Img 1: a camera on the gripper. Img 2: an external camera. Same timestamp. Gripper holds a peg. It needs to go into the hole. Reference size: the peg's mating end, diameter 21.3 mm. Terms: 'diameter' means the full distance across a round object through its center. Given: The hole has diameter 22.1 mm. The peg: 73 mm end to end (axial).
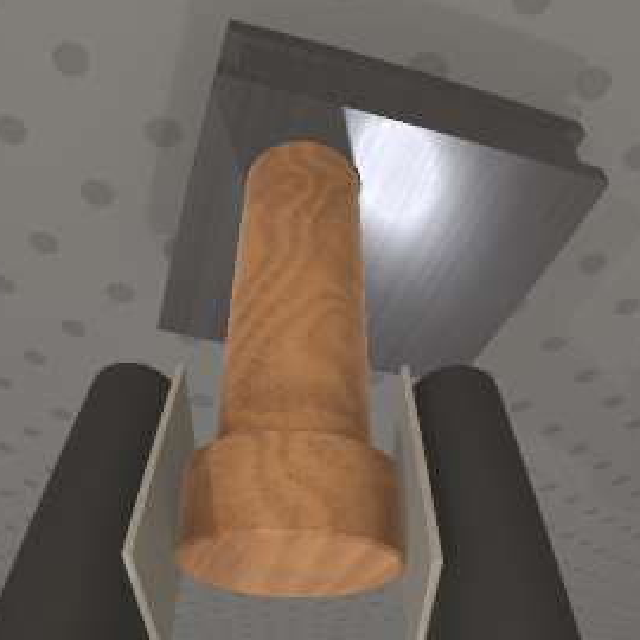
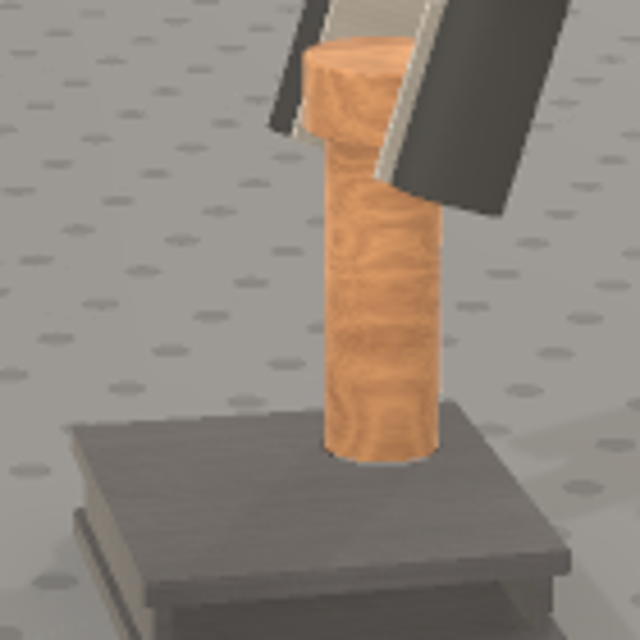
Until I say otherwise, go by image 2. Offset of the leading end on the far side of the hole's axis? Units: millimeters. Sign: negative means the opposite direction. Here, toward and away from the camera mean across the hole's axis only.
0
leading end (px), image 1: (302, 185)
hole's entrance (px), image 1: (303, 186)
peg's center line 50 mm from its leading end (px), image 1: (294, 418)
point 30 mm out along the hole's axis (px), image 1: (299, 308)
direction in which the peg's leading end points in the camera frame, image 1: [0.01, -0.67, 0.74]
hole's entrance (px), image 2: (380, 444)
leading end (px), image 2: (381, 443)
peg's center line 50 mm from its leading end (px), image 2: (384, 179)
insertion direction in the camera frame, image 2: [-0.02, 0.91, 0.42]
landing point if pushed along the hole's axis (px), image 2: (381, 443)
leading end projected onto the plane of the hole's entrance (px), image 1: (302, 185)
